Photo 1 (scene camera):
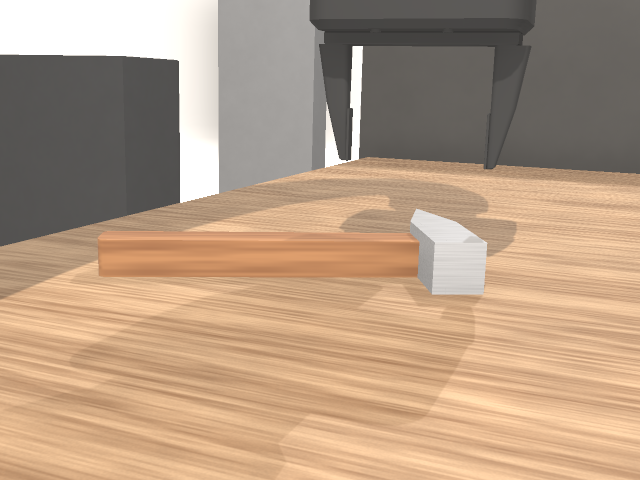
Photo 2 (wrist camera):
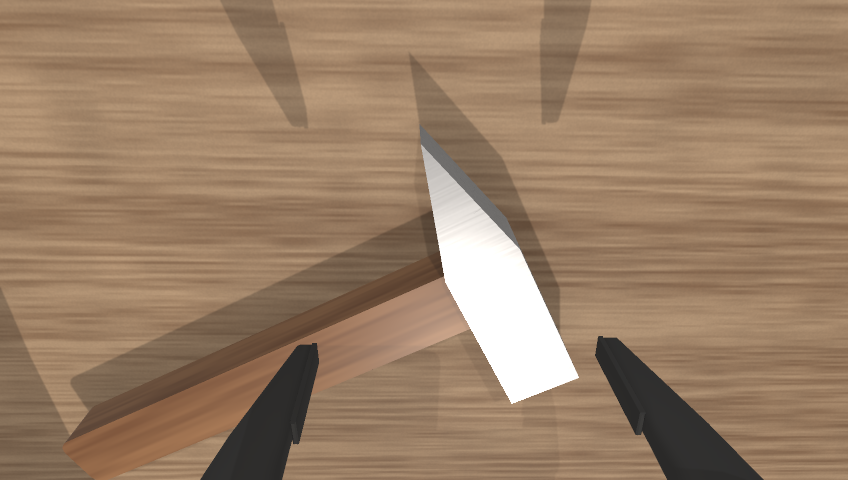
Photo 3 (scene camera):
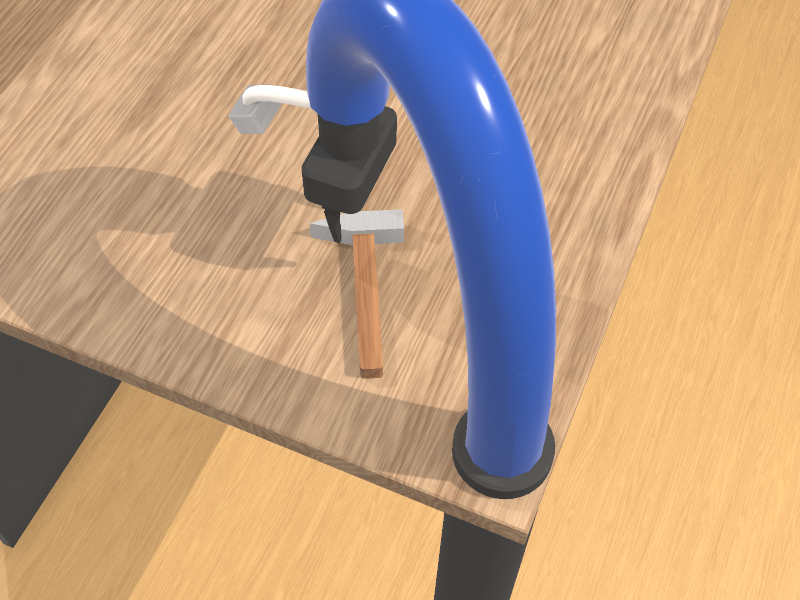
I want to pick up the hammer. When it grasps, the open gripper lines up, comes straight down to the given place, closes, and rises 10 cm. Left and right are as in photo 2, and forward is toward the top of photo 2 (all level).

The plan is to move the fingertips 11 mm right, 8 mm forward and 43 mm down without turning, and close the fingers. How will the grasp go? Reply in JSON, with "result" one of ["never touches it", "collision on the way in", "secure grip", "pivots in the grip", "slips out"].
{"result": "secure grip"}

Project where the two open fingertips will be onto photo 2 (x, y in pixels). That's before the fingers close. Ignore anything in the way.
[371, 245] and [589, 241]

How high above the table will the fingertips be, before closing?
10 mm

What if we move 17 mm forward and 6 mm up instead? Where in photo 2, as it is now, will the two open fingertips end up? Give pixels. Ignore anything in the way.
[307, 305] and [615, 298]

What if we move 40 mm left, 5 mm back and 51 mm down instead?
[223, 271] and [427, 266]

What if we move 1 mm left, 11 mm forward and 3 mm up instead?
[309, 322] and [605, 315]

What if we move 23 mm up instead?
[300, 422] and [632, 413]

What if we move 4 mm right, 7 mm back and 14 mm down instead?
[341, 341] and [590, 335]

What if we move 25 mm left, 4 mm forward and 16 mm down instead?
[234, 305] and [488, 299]
